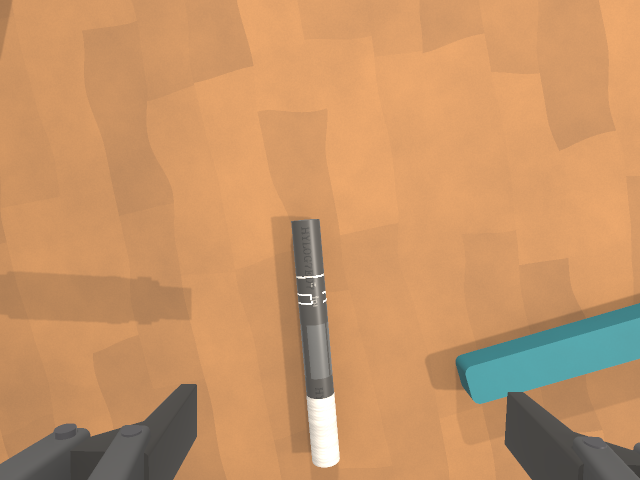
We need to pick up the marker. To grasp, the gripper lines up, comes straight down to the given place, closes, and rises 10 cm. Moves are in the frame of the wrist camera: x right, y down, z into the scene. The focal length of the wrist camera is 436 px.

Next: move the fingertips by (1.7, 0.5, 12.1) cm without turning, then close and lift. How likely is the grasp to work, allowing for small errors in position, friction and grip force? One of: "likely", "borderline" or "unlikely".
likely

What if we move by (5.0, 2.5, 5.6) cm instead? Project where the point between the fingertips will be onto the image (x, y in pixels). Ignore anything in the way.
(457, 419)

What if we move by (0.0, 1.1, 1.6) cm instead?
(347, 427)

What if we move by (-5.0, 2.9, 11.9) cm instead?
(249, 383)

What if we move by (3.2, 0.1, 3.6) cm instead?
(427, 380)
